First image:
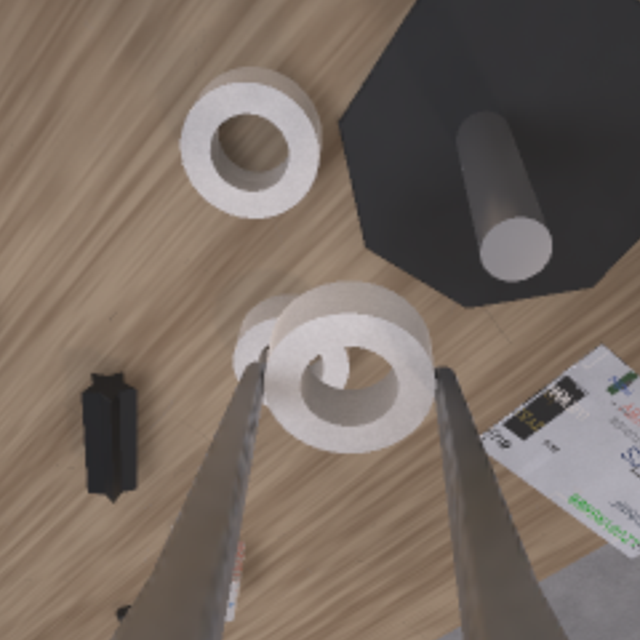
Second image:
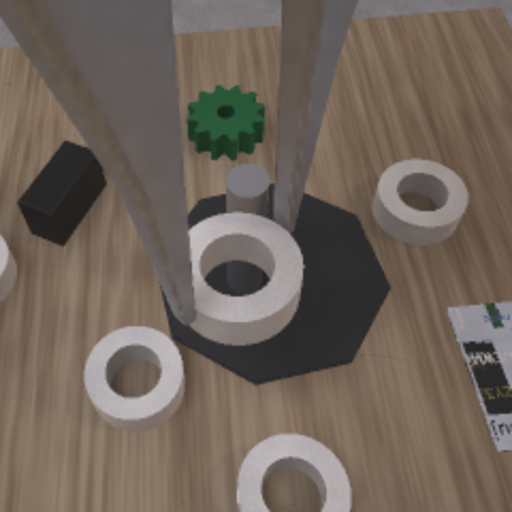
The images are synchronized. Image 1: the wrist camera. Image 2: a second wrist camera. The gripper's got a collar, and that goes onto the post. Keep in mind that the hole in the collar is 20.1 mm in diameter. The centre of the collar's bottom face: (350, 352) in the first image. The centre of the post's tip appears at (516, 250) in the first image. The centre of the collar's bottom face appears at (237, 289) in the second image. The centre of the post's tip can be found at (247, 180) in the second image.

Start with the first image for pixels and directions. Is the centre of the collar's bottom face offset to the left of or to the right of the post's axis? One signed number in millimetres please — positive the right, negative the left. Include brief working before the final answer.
Leading end at (350, 352), post at (516, 250)
Gap along the axis ≈ 0.6 mm
Pushed straight on, it lands at (350, 350)
Its miss has a component of 174.4 px to the left
Scale that way ≈ 4.87 px/mm
Offset = 174.4 / 4.87 = 35.8 mm
Answer: -35.8

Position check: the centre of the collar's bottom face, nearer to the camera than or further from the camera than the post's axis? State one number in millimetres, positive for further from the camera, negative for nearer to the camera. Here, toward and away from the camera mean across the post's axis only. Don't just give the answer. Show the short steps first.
The first image: leading end at (350, 352), post at (516, 250)
The second image: leading end at (237, 289), post at (247, 180)
Let g be the gap along the axis, d the offset away from the first image's camera, and s the offset to the right in the first image
s ≈ -35.8 mm
In the first image it looks 9.9 mm out along the axis: 0.48 g + 0.85 d + 0.2 s = 9.9
In the second image it looks -31.1 mm out along the axis: 0.63 g - 0.4 d + 0.66 s = -31.1
Solving: g = 0.6 mm, d = 19.7 mm
Answer: 19.7

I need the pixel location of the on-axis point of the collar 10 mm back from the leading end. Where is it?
(349, 378)

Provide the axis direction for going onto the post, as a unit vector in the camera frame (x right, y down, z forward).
[0.06, -0.61, 0.79]

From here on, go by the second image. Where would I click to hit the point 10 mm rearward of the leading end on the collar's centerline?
(237, 270)

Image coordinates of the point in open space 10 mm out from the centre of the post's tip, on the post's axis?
(248, 159)

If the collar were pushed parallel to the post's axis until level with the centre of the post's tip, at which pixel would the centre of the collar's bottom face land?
(237, 290)
